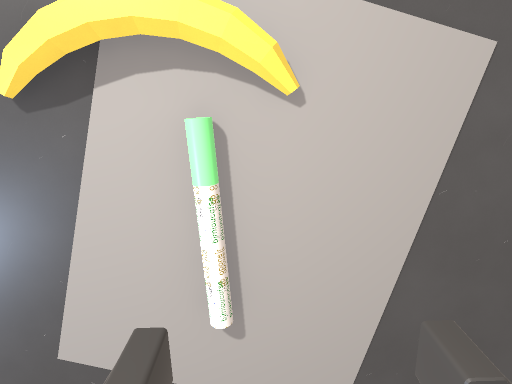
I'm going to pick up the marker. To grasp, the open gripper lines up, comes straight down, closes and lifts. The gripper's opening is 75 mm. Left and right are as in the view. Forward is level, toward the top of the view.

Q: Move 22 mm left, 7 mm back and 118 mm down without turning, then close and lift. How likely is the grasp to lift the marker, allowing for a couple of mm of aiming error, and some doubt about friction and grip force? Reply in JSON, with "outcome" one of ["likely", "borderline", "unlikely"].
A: {"outcome": "likely"}

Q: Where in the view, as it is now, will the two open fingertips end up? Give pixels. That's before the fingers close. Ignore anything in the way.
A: (182, 231) and (297, 228)

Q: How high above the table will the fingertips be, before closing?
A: 6 mm

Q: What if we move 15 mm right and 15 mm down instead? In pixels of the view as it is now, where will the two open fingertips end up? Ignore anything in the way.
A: (225, 322) and (440, 317)

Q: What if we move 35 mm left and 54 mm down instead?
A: (124, 268) and (285, 264)

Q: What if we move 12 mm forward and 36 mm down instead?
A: (191, 262) and (378, 257)

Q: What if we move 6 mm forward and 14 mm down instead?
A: (178, 308) and (398, 303)
